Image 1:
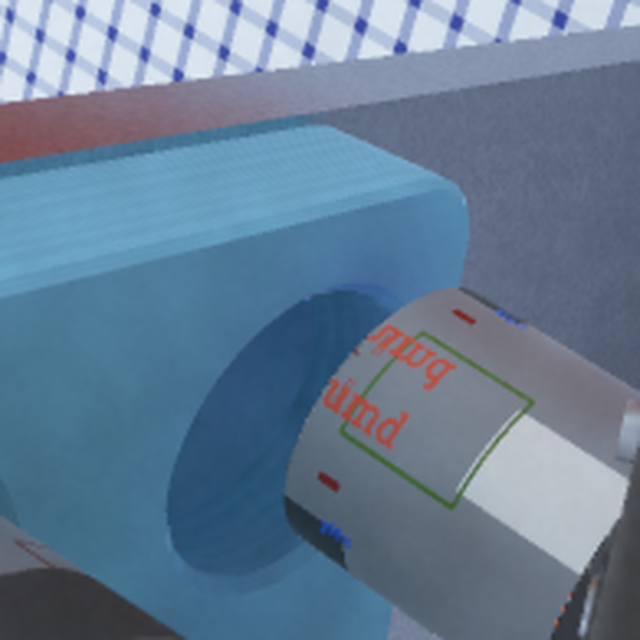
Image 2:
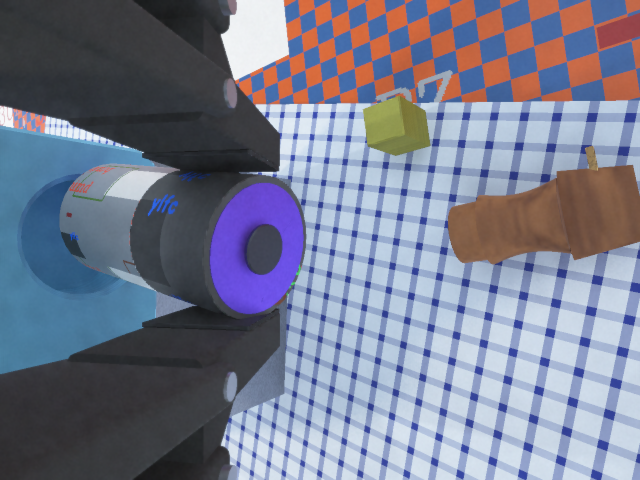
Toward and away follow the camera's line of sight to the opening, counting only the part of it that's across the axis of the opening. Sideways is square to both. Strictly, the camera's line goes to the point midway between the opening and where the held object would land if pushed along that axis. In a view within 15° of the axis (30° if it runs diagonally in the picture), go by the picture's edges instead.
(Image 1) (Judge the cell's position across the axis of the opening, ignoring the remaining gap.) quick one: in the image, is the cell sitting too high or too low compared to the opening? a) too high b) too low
a
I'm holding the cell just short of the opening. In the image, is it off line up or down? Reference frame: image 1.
up
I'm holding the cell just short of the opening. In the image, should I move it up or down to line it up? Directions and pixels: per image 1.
down
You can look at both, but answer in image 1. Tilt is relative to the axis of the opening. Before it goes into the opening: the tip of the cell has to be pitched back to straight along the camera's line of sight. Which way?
Away from the lens
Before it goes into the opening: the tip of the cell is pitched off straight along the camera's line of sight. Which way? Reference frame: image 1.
Toward the lens
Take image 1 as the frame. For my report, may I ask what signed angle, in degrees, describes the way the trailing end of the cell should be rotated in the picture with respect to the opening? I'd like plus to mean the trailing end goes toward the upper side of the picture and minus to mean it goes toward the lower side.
+5°
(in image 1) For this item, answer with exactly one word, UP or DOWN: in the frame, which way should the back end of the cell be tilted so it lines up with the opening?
UP
